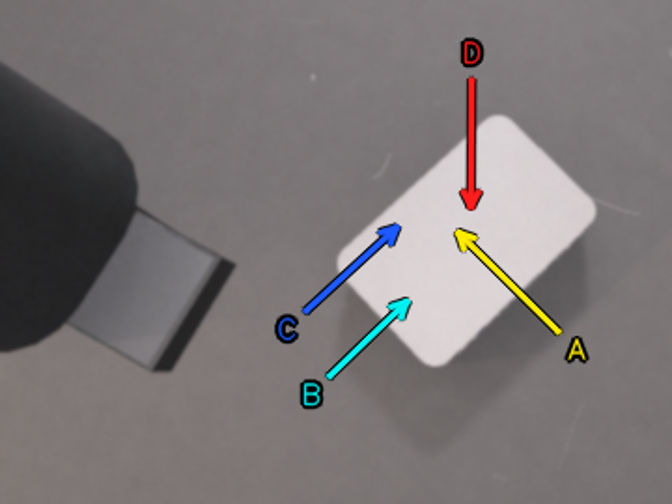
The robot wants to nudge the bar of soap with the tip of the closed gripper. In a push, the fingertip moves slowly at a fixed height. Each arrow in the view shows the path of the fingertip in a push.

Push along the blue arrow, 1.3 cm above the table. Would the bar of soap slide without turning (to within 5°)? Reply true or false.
false
